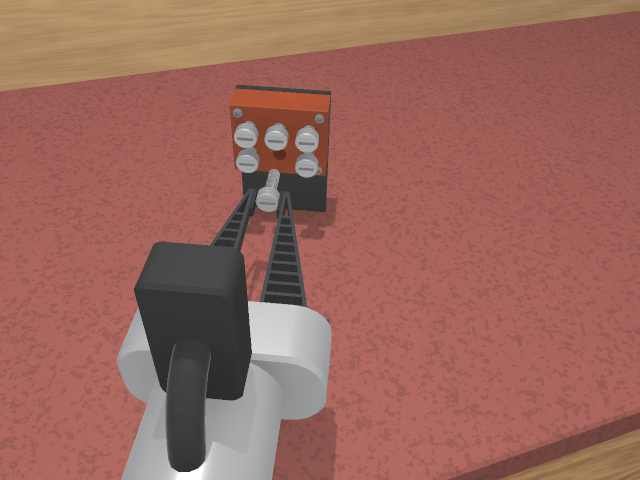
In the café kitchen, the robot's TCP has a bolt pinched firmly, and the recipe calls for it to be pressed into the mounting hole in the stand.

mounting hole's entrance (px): (279, 154)
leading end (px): (274, 173)
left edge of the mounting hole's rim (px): (272, 152)
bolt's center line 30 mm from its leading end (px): (267, 201)
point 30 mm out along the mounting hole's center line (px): (273, 179)
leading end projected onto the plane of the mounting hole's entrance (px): (277, 159)
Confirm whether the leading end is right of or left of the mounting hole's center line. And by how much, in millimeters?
left, 0.1 mm
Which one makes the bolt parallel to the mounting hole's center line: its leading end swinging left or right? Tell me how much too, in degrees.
0.0°
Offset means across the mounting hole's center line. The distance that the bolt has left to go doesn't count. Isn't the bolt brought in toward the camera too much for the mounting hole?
No
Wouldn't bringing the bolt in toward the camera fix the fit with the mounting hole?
Yes
